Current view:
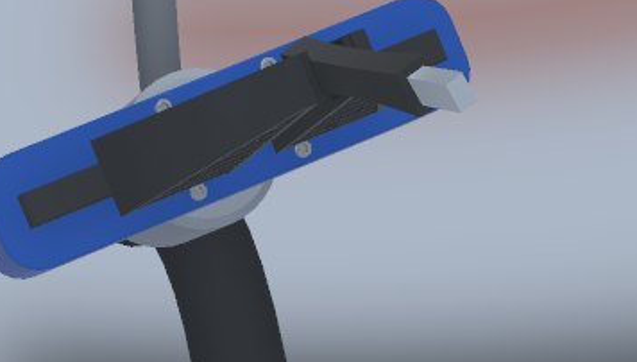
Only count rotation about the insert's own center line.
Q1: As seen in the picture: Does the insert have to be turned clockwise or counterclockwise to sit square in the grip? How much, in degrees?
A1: Clockwise, 15°
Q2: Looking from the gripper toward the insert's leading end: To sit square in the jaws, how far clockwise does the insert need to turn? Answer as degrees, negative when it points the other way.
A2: -15
